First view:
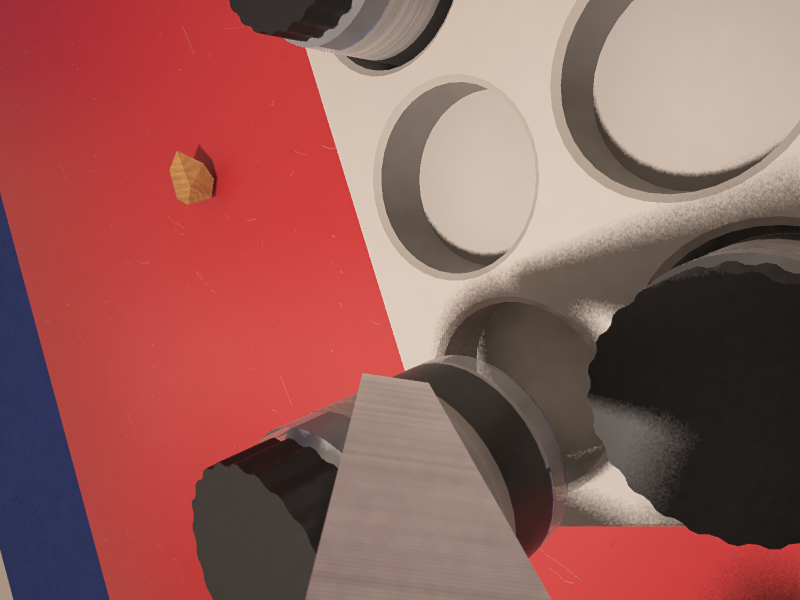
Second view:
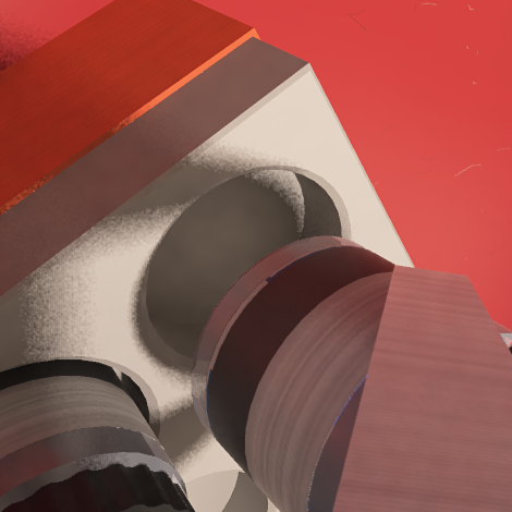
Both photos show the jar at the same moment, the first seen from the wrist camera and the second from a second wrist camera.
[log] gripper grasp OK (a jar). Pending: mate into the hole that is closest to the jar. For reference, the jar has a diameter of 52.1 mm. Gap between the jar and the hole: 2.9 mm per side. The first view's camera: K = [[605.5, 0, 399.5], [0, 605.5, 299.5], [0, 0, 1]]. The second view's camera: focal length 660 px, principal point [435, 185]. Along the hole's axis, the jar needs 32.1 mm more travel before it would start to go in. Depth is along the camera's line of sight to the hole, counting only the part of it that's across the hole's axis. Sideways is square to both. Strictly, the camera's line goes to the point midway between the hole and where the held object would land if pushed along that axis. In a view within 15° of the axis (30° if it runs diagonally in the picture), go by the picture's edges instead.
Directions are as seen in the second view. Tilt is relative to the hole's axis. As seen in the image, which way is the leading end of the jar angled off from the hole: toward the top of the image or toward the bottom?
bottom
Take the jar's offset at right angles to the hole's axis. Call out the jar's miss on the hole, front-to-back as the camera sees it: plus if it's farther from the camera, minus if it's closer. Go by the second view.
-6.1 mm
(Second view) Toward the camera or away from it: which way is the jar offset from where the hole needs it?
Toward
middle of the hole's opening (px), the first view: [515, 397]
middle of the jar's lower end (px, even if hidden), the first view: [478, 451]
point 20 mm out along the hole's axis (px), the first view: [479, 418]
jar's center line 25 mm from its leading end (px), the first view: [412, 494]
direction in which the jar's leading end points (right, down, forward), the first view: [0.68, -0.22, 0.70]
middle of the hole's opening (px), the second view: [257, 271]
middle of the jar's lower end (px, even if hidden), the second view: [294, 338]
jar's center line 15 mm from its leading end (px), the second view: [334, 369]
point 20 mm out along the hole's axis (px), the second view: [296, 308]
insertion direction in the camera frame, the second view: [-0.67, -0.37, 0.65]
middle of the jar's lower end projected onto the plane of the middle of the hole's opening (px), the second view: [230, 274]
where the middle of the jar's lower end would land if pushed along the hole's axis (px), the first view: [538, 412]
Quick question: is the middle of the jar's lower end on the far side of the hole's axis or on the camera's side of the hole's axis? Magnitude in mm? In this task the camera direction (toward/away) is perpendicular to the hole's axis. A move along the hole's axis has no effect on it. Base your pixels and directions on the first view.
3.9 mm to the camera's side
